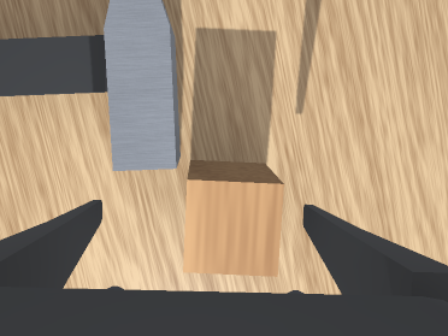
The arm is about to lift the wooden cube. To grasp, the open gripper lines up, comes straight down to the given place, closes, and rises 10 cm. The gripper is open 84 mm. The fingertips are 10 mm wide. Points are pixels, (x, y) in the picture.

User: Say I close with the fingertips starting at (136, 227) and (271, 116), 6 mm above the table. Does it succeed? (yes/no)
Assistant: no
